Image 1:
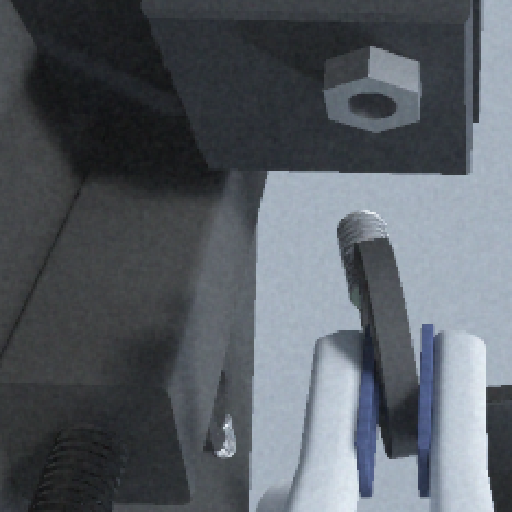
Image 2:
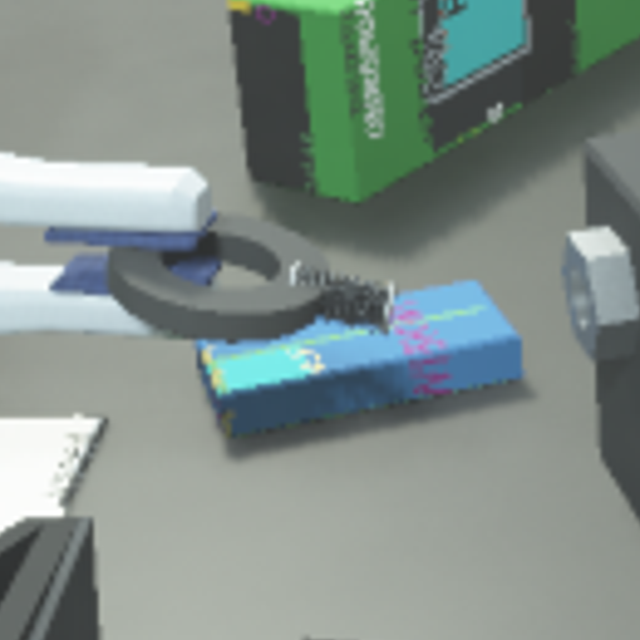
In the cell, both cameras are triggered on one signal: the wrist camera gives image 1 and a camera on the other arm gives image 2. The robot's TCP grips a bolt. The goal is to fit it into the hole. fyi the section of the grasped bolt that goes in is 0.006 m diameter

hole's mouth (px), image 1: [372, 106]
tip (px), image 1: [360, 227]
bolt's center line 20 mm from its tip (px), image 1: [388, 356]
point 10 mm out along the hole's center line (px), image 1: [367, 175]
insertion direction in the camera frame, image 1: [0.03, -0.91, 0.41]
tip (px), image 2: [391, 309]
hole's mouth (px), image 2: [579, 297]
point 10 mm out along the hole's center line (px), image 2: [486, 312]
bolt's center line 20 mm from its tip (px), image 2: [206, 272]
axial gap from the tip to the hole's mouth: 19.2 mm
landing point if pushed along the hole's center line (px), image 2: [568, 280]
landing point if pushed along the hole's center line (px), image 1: [370, 88]

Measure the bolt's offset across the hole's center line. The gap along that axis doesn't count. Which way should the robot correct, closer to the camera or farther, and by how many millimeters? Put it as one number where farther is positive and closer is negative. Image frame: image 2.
-3.6 mm

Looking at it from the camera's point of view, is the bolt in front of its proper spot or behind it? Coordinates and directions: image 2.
behind

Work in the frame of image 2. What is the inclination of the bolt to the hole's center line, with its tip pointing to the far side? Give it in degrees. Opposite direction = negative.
-11

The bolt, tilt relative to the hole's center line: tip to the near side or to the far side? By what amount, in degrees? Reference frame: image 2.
11° to the near side

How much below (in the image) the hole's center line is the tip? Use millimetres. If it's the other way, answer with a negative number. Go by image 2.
-1.9

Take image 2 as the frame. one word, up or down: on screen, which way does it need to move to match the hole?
down

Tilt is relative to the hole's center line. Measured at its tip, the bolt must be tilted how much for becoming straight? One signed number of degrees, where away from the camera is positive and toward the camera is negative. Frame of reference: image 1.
-20°
